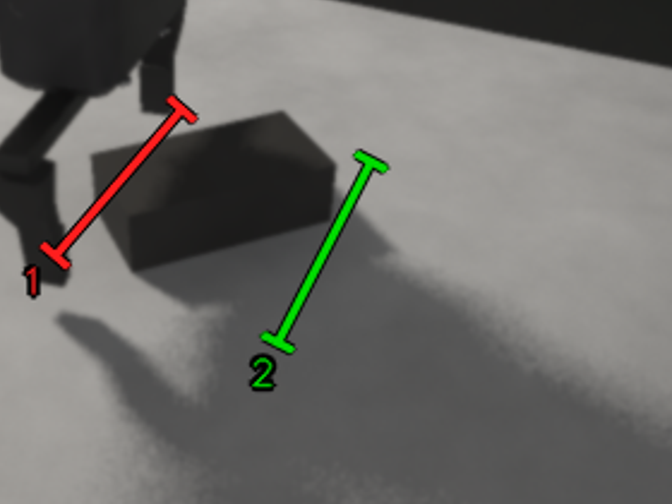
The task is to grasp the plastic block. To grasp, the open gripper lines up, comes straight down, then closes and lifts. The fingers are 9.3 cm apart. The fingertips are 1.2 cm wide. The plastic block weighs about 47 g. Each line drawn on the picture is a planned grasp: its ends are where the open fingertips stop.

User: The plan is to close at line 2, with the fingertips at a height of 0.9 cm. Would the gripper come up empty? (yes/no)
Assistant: yes
